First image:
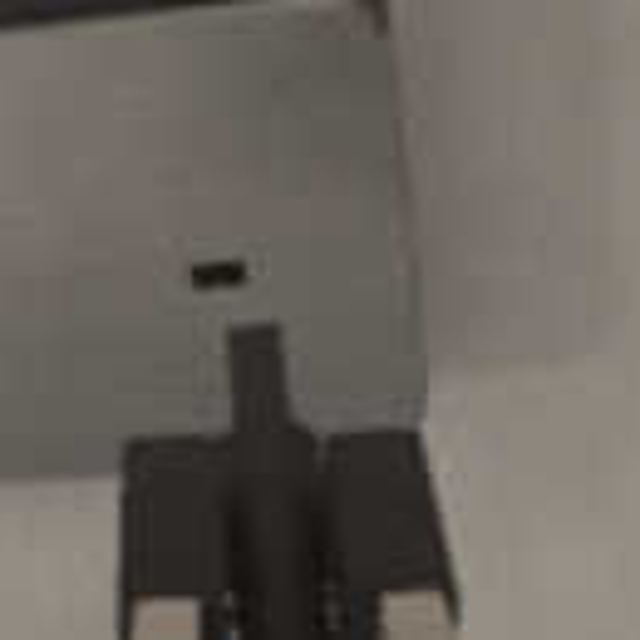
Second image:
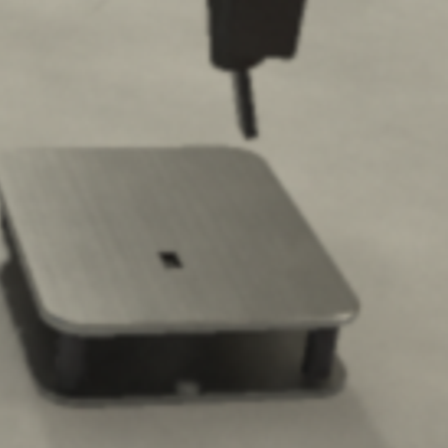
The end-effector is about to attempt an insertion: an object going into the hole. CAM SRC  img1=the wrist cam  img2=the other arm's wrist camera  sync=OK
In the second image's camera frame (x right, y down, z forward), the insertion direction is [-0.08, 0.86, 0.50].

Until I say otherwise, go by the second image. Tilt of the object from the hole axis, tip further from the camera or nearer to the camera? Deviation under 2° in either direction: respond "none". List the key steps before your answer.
If it were straight, the object would be seen about 67° from end-on
It's seen about 58° from end-on
Its back end leans 67 - 58 = 9° nearer to the camera, so its tip points further from the camera
Answer: further
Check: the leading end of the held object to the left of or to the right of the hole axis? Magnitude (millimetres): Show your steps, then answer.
Tip at (248, 131), hole at (170, 260)
Gap along the axis ≈ 25.5 mm
Pushed straight in, it lands at (227, 275)
Its miss has a component of 58.3 px to the right
Scale that way ≈ 6.16 px/mm
Offset = 58.3 / 6.16 = 9.5 mm
Answer: 9.5 mm right
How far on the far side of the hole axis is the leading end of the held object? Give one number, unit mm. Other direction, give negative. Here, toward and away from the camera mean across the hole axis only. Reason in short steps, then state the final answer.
The second image: tip at (248, 131), hole at (170, 260)
The first image: tip at (253, 332), hole at (218, 275)
Let g be the gap along the axis, d the offset away from the second image's camera, and s the offset to the right in the second image
s ≈ 9.5 mm
In the second image it looks 21.2 mm out along the axis: 0.88 g + 0.47 d - 0.01 s = 21.2
In the first image it looks 3.6 mm across the axis (right is positive): -1.0 d + 0.09 s = 3.6
Solving: g = 25.7 mm, d = -2.7 mm
Answer: -2.7
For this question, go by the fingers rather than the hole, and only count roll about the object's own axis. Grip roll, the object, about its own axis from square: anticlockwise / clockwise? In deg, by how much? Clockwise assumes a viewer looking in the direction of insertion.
6° anticlockwise
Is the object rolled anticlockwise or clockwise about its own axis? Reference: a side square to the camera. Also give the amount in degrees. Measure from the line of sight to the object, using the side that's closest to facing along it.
Can't tell exactly from this view: probably between 3° anticlockwise and 52° anticlockwise. A closer look or another angle would help.
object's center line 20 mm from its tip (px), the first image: (271, 517)
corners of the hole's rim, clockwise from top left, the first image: (189, 266), (242, 261), (246, 284), (193, 289)
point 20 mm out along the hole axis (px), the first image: (205, 382)
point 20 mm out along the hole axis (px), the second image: (184, 149)
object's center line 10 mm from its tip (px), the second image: (240, 76)
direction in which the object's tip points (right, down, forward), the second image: [0.17, 0.78, 0.60]
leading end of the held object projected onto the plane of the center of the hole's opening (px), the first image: (263, 198)
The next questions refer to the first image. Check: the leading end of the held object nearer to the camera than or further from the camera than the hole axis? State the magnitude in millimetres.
9.1 mm nearer
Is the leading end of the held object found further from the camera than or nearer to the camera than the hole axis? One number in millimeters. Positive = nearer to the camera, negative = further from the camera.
+9.1
